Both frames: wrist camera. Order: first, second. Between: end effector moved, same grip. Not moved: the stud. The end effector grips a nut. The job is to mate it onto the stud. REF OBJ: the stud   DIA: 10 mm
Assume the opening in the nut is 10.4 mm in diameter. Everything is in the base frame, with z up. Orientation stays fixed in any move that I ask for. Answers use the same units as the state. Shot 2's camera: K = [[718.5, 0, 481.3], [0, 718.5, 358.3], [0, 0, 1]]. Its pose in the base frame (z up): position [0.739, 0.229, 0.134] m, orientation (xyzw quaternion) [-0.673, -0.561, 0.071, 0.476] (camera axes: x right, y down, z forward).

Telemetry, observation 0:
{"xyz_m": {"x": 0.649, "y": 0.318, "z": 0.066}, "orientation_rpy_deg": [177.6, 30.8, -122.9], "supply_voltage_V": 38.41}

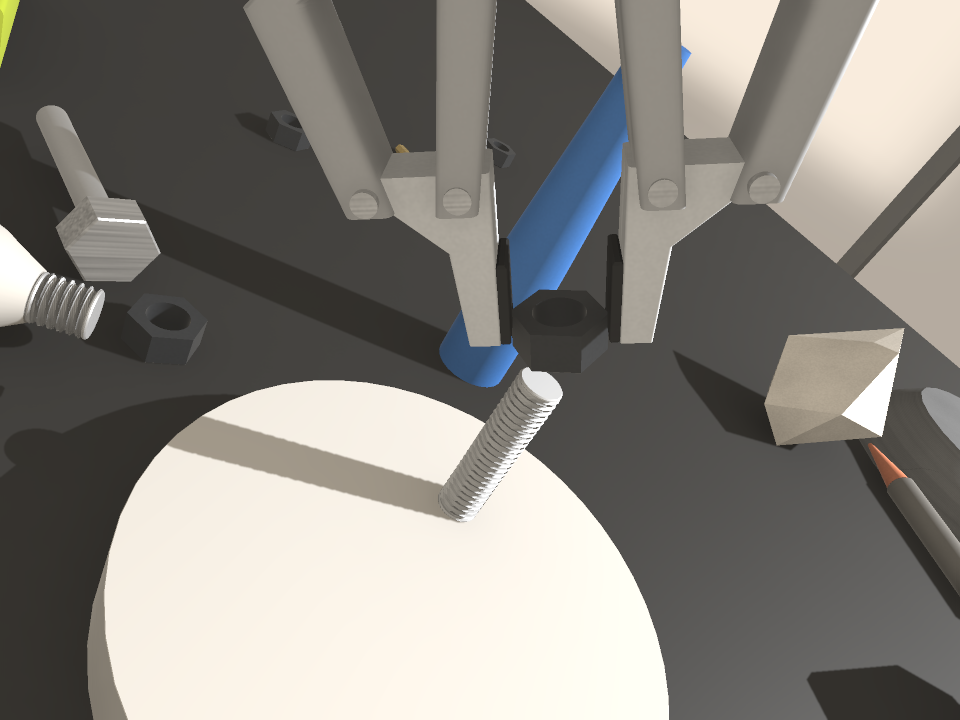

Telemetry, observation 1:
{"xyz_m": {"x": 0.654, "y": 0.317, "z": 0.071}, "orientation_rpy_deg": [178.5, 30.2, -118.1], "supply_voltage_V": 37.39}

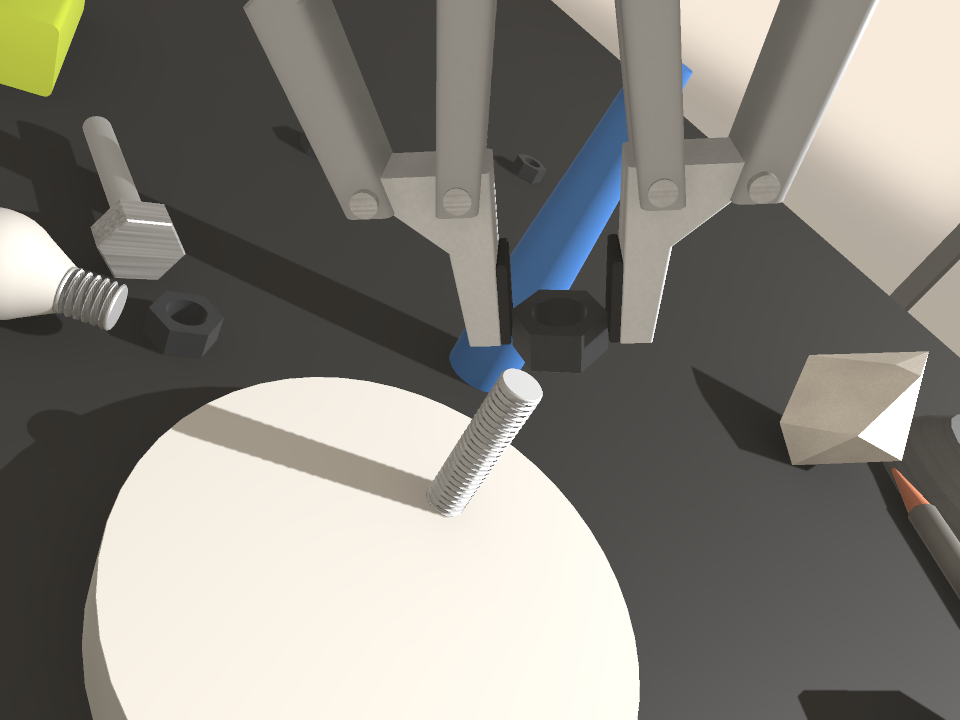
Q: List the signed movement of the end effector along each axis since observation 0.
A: {"x": 0.005, "y": -0.001, "z": 0.005}

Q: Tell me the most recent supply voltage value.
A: 37.39 V

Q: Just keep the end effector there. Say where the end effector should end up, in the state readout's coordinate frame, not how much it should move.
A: {"x": 0.654, "y": 0.317, "z": 0.071}
